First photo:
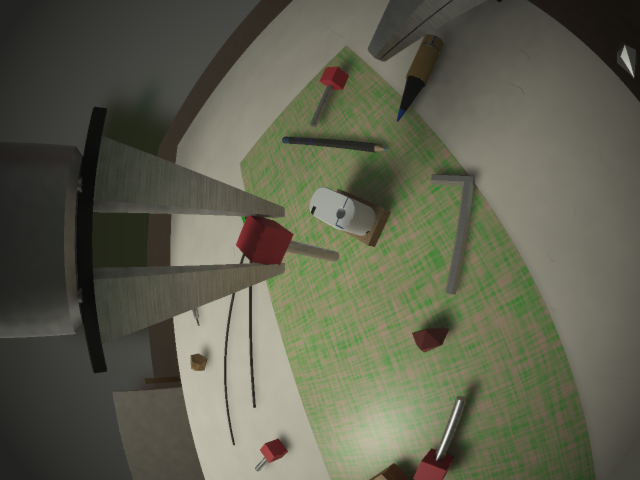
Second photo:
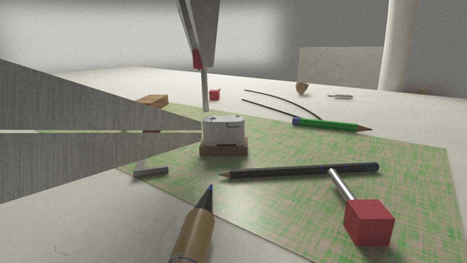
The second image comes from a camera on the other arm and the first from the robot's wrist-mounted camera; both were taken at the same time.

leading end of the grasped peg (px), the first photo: (335, 256)
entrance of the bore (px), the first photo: (340, 213)
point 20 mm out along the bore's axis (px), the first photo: (320, 205)
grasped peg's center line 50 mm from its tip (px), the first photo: (273, 242)
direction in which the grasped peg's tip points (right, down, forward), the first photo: [0.67, 0.19, 0.72]
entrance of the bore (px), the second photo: (212, 118)
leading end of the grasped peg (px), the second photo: (206, 111)
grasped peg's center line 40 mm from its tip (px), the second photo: (204, 74)
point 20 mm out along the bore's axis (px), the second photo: (211, 98)
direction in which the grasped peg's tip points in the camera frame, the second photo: [0.01, 0.93, 0.37]
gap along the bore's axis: 0.03 cm
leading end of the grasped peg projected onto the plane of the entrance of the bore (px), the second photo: (206, 111)
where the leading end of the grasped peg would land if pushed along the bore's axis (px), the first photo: (335, 256)
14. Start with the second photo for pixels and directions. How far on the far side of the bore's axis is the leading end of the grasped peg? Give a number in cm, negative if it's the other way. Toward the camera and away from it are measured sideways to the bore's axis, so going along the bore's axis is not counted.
2.76
